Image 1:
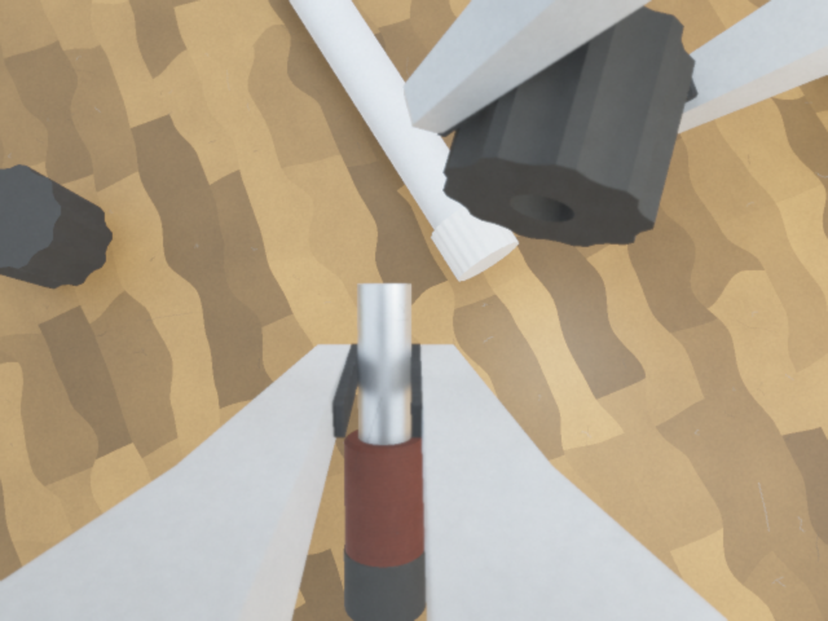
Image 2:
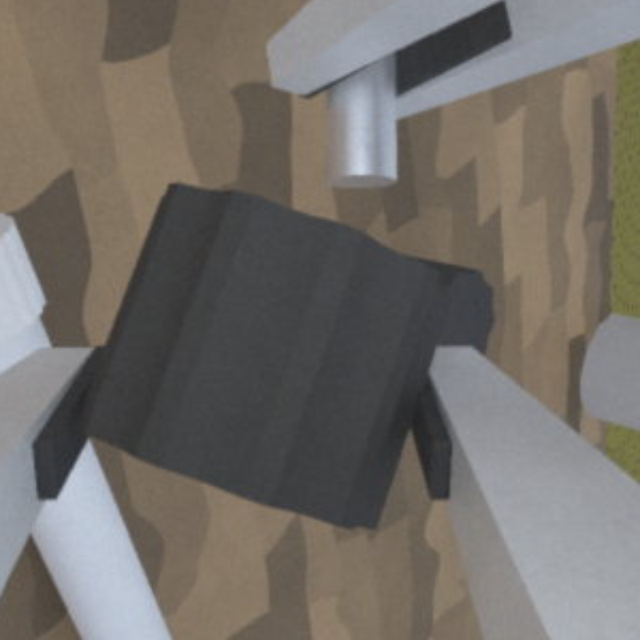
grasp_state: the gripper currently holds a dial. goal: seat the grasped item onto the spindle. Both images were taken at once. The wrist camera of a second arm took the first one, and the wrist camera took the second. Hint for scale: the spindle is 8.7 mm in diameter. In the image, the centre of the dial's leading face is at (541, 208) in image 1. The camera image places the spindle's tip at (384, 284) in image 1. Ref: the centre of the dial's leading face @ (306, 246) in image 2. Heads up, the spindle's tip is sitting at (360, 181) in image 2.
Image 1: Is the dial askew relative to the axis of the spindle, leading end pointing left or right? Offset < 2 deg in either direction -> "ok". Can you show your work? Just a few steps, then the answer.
Leading end at (541, 208)
20 mm back along its center line: (578, 76)
If it were straight, that would be at (544, 56)
The difference has a component of 40.5 px right
At about 7.45 px/mm, that's 40.5 / 7.45 = 5.4 mm
Its tail end leans asin(5.4 / 20) = 16° that way, so its leading end points left
Answer: Left

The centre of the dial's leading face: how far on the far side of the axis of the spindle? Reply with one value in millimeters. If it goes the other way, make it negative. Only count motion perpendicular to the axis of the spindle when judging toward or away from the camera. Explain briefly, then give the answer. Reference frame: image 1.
Image 1: leading end at (541, 208), spindle at (384, 284)
Image 2: leading end at (306, 246), spindle at (360, 181)
Let g be the gap along the axis, d the offset away from image 1's camera, and s the offset to the right in image 1
s ≈ 23.0 mm
In image 1 it looks 10.2 mm out along the axis: 1.0 g + 0.03 d = 10.2
In image 2 it looks -5.2 mm across the axis (right is positive): -0.81 d - 0.59 s = -5.2
Solving: g = 10.5 mm, d = -10.3 mm
Answer: -10.3

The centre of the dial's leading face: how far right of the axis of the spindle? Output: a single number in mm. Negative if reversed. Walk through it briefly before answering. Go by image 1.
Leading end at (541, 208), spindle at (384, 284)
Gap along the axis ≈ 10.6 mm
Pushed straight on, it lands at (539, 286)
Its miss has a component of 154.8 px right
Scale that way ≈ 6.74 px/mm
Offset = 154.8 / 6.74 = 23.0 mm
Answer: 23.0

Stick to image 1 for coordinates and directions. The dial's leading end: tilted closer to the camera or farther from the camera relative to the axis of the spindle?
Closer
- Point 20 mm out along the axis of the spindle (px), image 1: (383, 156)
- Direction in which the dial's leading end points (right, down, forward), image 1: [-0.29, 0.95, -0.11]
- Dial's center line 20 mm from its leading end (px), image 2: (233, 450)
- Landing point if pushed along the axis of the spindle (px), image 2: (305, 134)

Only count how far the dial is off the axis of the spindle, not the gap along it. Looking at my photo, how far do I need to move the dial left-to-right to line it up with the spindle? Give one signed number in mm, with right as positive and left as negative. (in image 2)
+5.8 mm

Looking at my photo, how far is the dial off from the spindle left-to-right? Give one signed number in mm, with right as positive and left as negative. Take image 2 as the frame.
-5.8 mm
